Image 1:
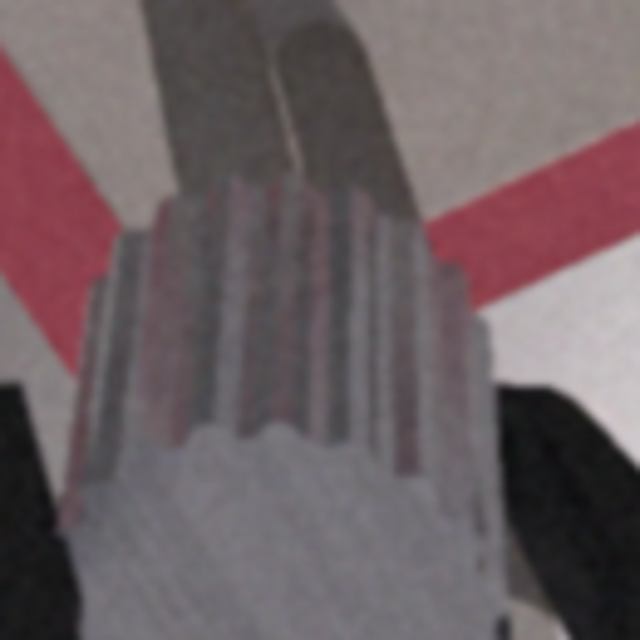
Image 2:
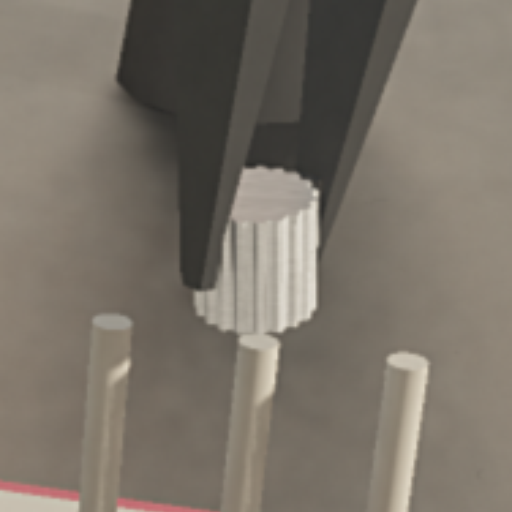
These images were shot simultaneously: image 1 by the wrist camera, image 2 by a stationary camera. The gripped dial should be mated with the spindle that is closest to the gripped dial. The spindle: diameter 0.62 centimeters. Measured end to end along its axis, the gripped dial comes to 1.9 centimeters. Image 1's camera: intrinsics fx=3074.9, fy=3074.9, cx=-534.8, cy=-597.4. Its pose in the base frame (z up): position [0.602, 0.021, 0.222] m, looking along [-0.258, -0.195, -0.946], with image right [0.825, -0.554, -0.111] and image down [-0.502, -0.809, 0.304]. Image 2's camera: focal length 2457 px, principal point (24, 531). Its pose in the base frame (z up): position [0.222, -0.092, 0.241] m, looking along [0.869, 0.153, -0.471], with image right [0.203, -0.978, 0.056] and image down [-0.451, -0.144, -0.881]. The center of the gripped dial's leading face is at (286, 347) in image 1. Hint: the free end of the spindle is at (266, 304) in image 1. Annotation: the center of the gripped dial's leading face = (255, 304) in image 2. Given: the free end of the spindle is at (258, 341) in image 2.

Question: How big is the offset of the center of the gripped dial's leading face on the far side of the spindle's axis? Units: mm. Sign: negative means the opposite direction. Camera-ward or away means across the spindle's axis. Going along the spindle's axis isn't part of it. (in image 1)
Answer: -1
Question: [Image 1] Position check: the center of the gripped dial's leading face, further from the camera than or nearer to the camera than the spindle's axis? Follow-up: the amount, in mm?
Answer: 1 mm nearer
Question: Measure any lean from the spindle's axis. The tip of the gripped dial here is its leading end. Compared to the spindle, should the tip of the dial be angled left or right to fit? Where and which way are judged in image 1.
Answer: Left.
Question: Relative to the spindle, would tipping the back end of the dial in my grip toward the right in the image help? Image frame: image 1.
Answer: Yes
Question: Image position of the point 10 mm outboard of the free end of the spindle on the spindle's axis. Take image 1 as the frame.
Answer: (296, 432)
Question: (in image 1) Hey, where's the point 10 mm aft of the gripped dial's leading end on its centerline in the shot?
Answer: (281, 481)
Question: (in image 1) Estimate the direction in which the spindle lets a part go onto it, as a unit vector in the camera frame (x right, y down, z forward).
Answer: [0.11, -0.30, 0.95]
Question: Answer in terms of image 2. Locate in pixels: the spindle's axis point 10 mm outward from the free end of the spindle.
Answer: (265, 281)
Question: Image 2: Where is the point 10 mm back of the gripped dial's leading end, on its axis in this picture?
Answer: (255, 246)
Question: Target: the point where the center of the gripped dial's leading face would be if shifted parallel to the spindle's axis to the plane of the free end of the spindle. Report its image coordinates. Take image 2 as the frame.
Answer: (251, 338)
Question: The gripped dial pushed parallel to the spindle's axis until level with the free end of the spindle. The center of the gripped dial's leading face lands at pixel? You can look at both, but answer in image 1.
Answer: (269, 277)
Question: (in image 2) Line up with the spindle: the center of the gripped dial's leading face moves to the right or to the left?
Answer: right
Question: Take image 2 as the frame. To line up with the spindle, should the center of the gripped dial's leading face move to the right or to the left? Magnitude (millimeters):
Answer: 1 mm right
